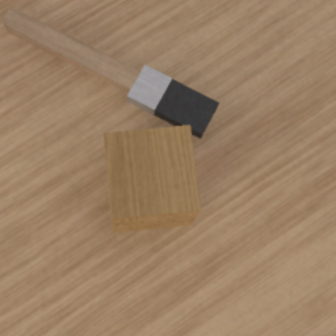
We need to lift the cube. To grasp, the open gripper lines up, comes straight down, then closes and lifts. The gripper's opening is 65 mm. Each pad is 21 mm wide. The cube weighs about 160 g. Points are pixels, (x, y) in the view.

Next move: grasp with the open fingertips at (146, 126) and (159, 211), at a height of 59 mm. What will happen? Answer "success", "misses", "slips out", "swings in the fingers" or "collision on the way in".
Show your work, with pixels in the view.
Way in: a finger hits the cube at (174, 208).
Answer: collision on the way in
